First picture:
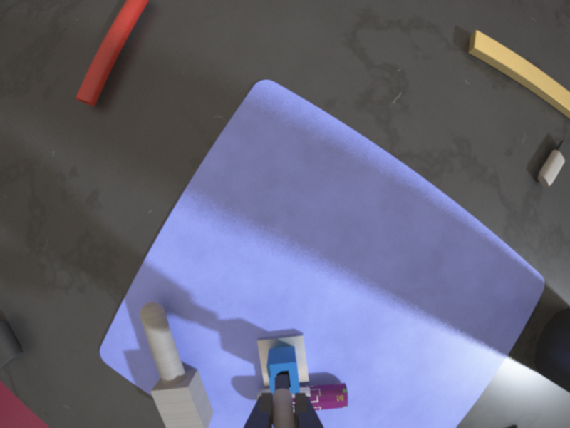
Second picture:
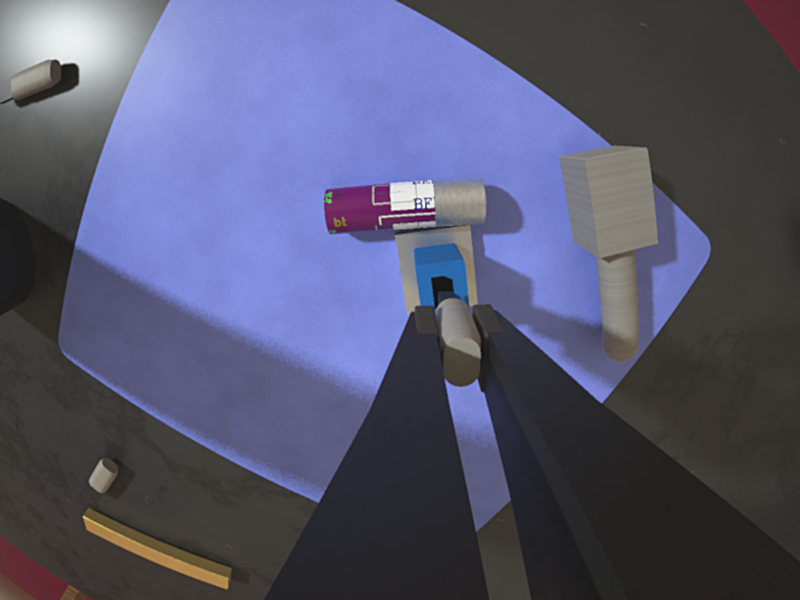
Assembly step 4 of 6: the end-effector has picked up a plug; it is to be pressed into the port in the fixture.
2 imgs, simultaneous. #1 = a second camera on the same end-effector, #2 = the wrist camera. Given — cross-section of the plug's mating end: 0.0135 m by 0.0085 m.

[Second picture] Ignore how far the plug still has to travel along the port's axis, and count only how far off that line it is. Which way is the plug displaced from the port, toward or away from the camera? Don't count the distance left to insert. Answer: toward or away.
away

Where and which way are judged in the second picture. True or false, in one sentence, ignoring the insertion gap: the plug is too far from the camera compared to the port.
True, it is too far from the camera.

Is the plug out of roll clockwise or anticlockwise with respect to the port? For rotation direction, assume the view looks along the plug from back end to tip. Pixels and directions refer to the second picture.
clockwise

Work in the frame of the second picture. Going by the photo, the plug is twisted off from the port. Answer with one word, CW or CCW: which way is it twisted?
CW

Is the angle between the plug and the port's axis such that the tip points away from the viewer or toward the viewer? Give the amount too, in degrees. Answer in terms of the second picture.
7° away

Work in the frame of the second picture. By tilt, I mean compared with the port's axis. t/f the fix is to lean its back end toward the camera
false

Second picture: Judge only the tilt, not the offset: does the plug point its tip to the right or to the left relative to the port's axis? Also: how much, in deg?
1° right
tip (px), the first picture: (281, 382)
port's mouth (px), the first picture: (283, 379)
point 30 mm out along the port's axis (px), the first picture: (283, 401)
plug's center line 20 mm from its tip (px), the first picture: (282, 401)
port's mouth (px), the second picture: (443, 291)
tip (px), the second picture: (449, 308)
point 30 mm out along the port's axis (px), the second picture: (451, 320)
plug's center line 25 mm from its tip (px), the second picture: (454, 328)
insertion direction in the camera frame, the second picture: [0.01, -0.35, 0.94]
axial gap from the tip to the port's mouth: 10.7 mm
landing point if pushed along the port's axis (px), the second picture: (446, 298)
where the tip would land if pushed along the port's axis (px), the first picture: (281, 375)

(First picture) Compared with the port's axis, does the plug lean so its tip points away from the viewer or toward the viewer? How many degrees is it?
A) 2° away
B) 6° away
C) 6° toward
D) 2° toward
C

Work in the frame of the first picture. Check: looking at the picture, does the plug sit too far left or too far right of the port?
Too far left

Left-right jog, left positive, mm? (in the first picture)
-1.5 mm
